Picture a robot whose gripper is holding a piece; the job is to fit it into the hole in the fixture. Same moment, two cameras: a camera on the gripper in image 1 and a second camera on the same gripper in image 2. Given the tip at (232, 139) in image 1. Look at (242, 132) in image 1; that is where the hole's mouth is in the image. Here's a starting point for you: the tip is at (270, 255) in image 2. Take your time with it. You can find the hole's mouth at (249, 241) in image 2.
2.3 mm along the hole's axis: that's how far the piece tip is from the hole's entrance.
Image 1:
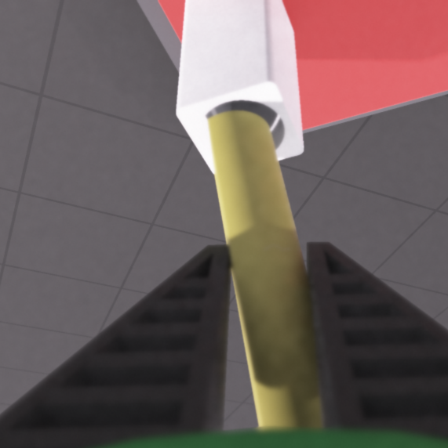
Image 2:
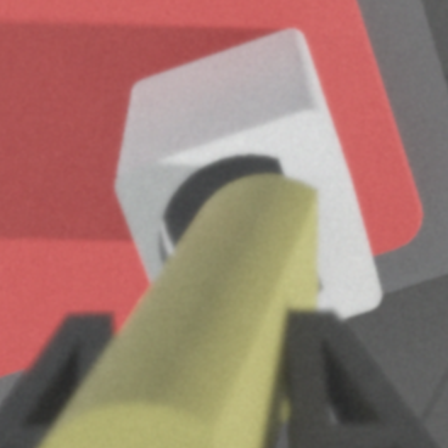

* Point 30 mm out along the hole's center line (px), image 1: (243, 270)
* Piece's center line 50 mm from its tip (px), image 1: (288, 411)
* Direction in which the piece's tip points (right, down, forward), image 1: [-0.19, -0.81, 0.56]
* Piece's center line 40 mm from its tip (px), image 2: (193, 418)
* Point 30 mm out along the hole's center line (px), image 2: (257, 369)
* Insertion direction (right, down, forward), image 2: [0.08, -0.35, 0.93]
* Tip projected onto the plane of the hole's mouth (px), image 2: (269, 247)
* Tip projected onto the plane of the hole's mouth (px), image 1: (232, 130)
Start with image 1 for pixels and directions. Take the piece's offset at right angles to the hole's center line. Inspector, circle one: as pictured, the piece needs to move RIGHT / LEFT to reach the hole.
Right
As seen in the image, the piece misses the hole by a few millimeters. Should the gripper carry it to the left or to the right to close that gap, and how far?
To the right, 2 mm
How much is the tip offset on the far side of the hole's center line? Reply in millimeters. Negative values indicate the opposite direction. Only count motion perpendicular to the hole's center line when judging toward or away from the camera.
0
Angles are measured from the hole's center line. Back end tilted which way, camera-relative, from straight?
Away from the camera.
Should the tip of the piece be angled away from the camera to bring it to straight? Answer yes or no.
yes
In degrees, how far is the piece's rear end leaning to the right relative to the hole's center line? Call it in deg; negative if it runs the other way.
9
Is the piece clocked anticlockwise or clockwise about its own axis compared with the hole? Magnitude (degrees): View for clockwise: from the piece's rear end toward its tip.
Clockwise, 18 degrees
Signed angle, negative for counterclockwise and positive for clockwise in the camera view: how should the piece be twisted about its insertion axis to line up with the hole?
-18°
